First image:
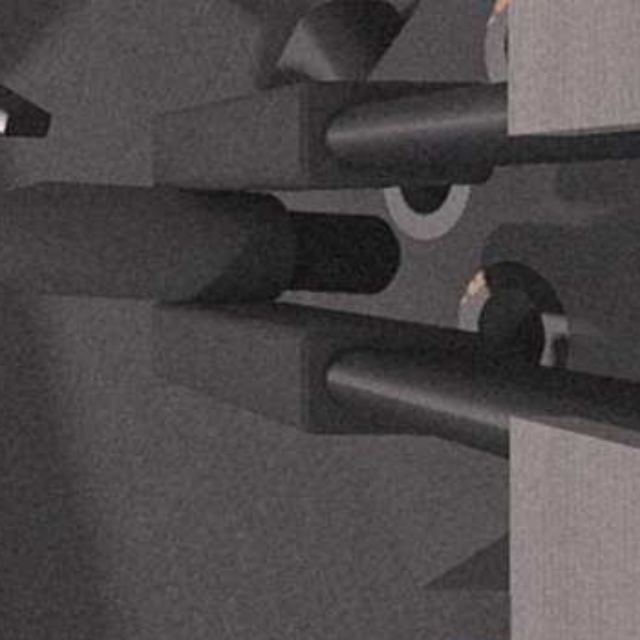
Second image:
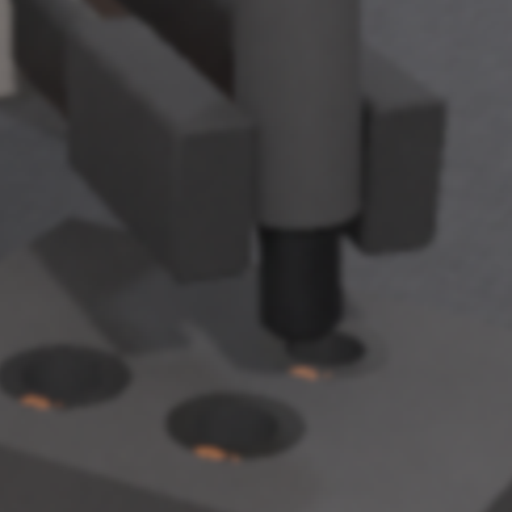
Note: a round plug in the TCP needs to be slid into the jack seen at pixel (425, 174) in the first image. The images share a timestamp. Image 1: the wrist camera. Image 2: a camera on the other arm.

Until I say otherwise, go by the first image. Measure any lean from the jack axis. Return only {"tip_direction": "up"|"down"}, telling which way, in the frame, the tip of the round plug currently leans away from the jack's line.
{"tip_direction": "down"}
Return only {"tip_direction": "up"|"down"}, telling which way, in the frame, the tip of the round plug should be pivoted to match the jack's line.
{"tip_direction": "up"}
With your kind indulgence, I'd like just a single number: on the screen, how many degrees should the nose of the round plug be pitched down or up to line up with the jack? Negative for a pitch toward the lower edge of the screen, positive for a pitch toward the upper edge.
+2°
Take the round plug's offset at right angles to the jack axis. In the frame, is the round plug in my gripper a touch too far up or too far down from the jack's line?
down
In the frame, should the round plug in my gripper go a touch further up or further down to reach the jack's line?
up
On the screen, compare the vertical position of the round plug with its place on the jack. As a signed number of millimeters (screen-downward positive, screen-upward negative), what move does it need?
-9.3 mm
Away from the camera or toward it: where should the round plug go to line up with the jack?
Away from it
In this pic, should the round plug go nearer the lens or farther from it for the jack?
Farther
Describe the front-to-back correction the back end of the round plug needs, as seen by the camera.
Leaning away from the camera
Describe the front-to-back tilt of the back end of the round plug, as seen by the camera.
Leaning toward the camera
